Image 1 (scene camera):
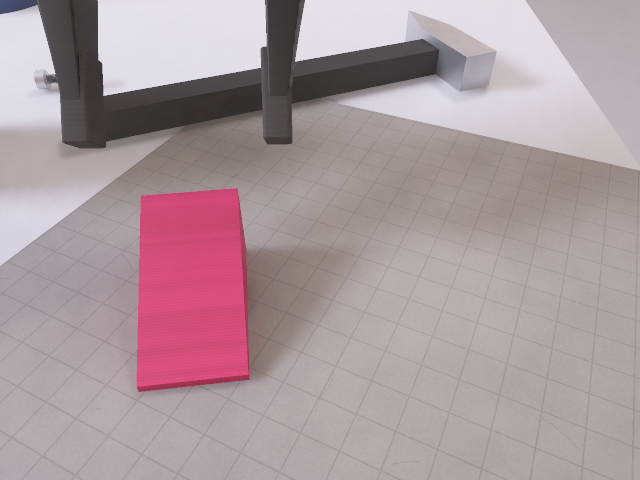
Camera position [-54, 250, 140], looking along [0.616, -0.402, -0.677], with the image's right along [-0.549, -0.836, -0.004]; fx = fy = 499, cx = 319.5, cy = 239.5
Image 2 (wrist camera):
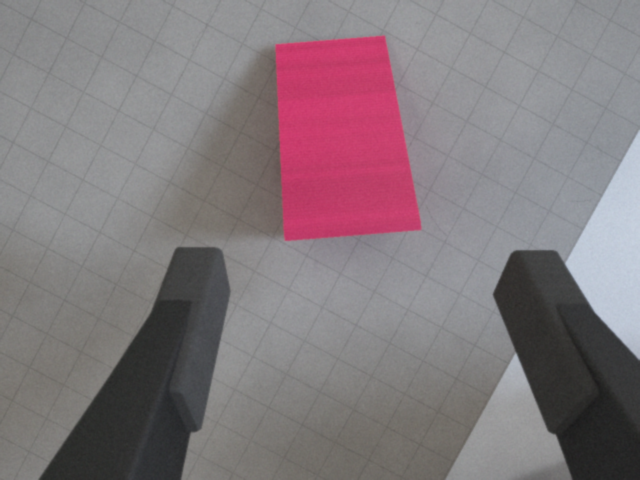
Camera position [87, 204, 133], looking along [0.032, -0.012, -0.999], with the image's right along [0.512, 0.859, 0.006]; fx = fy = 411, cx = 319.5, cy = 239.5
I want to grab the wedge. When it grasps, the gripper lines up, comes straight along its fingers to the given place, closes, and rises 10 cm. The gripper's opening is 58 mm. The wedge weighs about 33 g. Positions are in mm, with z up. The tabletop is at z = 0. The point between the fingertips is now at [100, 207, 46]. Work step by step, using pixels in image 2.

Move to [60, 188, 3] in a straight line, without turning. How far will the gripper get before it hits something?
Path of the gripper's tip: [364, 272] to [232, 179]
Height above the table: 46 mm to 3 mm
After 24 mm, a finger hits the wedge at [419, 229].
Answer: About 24 mm
